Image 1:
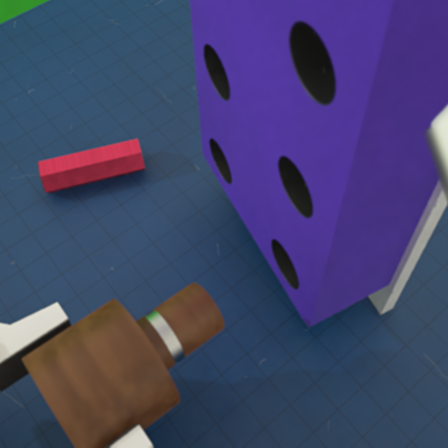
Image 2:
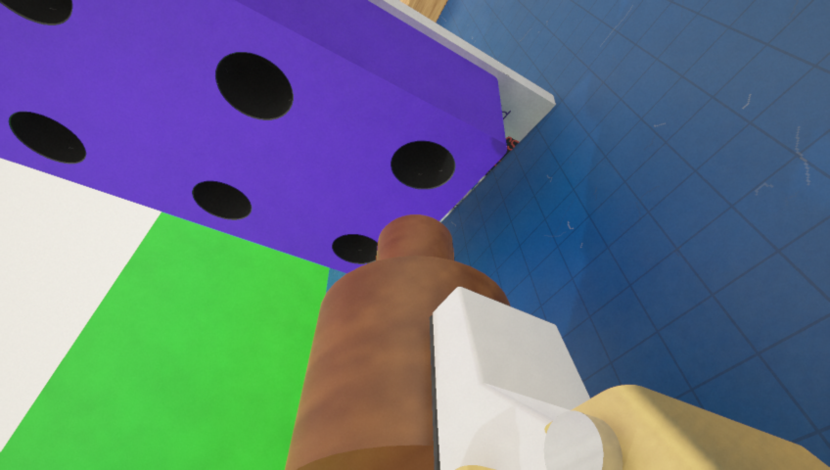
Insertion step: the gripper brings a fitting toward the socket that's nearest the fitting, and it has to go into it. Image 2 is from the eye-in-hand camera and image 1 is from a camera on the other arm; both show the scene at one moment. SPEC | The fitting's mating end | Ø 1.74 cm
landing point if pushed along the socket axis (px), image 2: [420, 160]

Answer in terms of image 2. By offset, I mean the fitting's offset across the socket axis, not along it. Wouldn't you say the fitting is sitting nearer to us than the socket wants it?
Yes

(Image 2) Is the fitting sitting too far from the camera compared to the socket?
No
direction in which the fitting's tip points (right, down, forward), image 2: [0.00, -0.66, 0.75]
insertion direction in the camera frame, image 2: [0.05, -0.78, 0.62]
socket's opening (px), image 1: [284, 264]
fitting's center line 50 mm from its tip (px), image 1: [66, 406]

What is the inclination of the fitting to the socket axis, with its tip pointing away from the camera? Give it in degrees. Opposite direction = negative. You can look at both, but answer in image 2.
10

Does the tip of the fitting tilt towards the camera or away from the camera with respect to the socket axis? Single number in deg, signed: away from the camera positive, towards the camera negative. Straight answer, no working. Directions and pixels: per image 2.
10

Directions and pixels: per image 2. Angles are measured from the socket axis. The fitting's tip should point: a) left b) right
b

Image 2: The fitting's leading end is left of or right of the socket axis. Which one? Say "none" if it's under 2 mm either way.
none
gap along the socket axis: 28.7 mm
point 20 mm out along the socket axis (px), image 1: [230, 290]
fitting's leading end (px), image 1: [208, 305]
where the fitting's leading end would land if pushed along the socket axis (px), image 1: [287, 266]
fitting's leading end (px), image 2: [415, 242]
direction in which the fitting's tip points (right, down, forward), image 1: [0.78, -0.49, 0.40]
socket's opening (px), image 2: [422, 166]
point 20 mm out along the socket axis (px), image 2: [419, 220]
